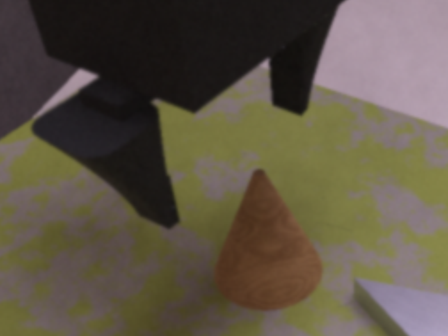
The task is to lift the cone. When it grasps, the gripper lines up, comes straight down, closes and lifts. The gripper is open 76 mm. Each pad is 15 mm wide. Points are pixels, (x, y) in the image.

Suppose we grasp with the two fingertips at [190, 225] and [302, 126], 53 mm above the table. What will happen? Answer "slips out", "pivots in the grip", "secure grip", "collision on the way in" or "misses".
secure grip
